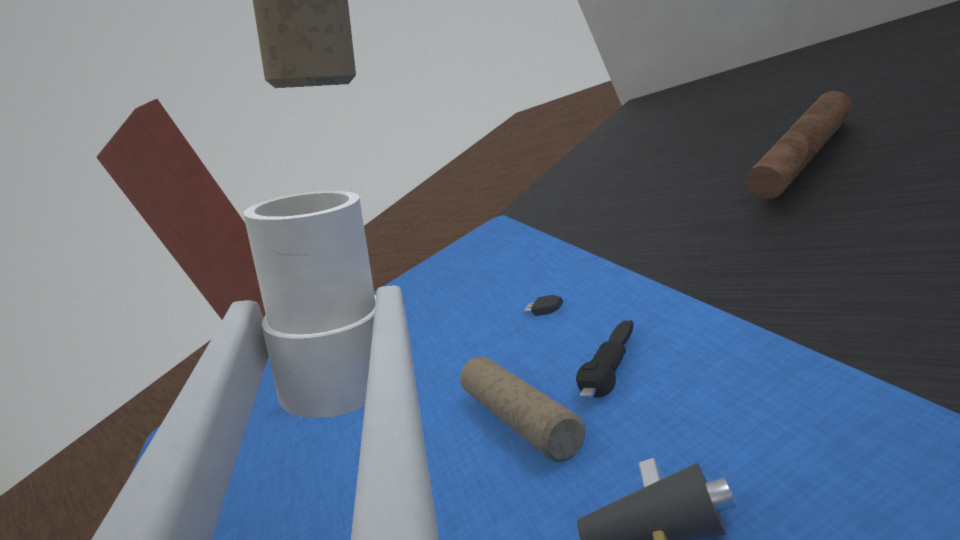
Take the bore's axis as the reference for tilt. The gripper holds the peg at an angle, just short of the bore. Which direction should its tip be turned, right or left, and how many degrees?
Right, 2.2 degrees
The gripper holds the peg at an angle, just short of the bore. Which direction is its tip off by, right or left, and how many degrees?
Left, 2.2 degrees
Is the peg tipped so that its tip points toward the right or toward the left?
Its tip points toward the left.
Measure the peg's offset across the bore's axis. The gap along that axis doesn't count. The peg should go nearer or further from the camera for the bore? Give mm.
Nearer, 7.1 mm.
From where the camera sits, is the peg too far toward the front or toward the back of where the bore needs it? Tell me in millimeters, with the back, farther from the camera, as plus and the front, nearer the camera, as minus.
+7.1 mm
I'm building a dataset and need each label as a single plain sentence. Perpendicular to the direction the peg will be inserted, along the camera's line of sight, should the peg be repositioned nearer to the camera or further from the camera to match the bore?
It should be repositioned nearer to the camera.
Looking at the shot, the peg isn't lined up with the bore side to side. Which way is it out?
Right
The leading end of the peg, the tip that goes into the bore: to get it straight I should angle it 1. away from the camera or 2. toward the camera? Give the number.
1
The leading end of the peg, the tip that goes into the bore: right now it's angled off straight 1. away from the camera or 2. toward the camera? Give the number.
2
